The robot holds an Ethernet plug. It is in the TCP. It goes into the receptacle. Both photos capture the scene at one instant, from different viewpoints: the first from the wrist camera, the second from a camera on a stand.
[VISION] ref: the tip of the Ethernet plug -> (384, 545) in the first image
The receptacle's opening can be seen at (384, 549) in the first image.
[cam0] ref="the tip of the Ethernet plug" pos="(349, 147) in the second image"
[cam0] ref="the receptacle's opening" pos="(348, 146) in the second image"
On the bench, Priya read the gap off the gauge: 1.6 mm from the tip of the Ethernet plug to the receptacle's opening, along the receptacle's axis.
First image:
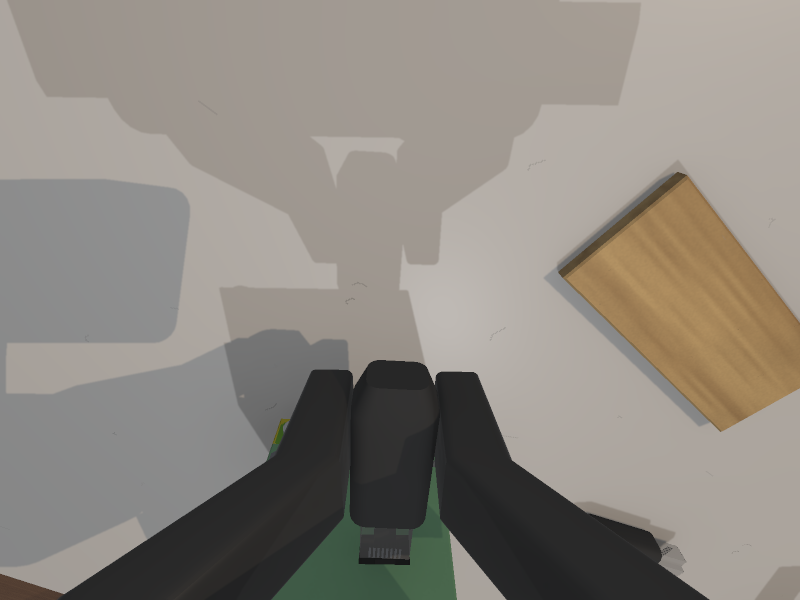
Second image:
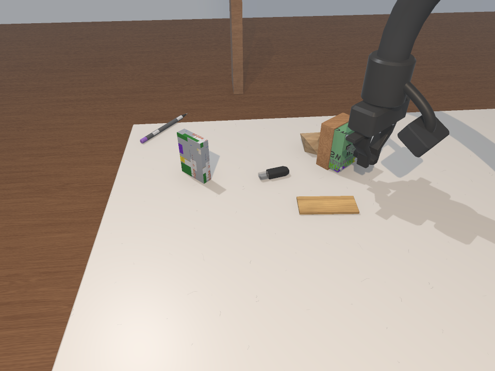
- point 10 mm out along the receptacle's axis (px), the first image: (384, 524)
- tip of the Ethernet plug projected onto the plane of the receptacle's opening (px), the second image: (348, 146)
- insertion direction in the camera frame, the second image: [-0.66, -0.46, 0.59]
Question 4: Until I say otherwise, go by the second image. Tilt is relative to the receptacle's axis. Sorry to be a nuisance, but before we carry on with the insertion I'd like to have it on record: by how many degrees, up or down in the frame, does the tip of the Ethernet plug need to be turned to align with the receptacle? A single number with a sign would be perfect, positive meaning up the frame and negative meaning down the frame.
-3°
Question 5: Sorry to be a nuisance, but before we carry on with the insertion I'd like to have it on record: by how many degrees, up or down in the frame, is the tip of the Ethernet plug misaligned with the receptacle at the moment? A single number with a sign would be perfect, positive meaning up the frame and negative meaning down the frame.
+3°
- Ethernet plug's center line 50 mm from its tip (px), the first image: (397, 377)
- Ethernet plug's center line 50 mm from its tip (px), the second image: (375, 161)
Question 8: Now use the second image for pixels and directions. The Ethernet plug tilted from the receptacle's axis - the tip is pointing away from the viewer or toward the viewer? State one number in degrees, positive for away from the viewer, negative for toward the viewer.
1
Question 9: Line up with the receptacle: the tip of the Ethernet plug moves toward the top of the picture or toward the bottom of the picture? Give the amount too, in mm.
up, 0.1 mm
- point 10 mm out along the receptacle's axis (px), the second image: (353, 149)
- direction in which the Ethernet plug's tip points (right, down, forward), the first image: [-0.06, 0.89, 0.46]
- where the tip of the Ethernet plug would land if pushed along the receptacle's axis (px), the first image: (384, 548)
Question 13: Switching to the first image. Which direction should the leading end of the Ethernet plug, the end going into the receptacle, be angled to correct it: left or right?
right
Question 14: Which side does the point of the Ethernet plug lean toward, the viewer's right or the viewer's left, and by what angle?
The viewer's left, 3°
